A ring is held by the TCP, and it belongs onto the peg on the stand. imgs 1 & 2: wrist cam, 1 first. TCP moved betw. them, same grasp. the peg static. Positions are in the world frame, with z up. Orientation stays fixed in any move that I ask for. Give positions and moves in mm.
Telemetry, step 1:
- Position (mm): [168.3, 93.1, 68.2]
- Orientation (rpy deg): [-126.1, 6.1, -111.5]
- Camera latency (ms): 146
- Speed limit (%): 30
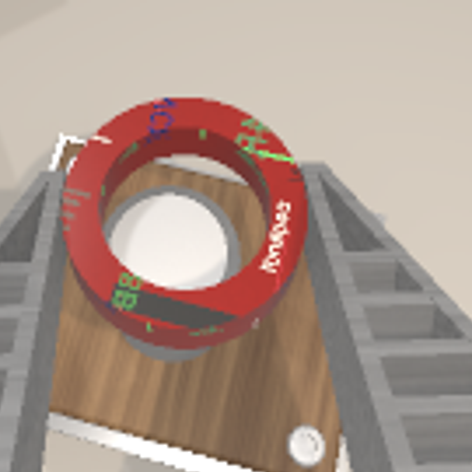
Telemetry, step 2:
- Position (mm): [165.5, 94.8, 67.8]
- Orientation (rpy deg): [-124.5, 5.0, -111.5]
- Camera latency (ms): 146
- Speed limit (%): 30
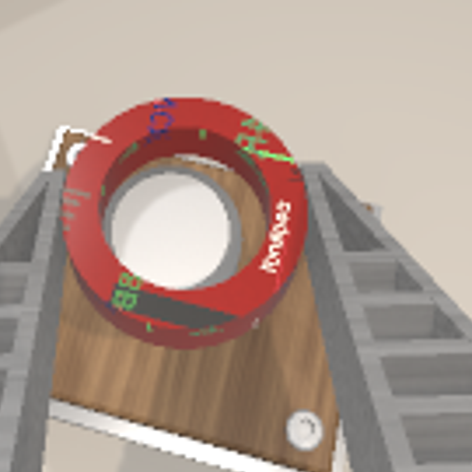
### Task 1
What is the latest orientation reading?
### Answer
[-124.5, 5.0, -111.5]
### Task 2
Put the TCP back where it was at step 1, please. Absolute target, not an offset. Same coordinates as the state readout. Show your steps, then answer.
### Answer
Now at [165.5, 94.8, 67.8]
Move by [2.8, -1.7, 0.4]
x: 165.5 + 2.8 = 168.3
y: 94.8 - 1.7 = 93.1
z: 67.8 + 0.4 = 68.2
Answer: [168.3, 93.1, 68.2]
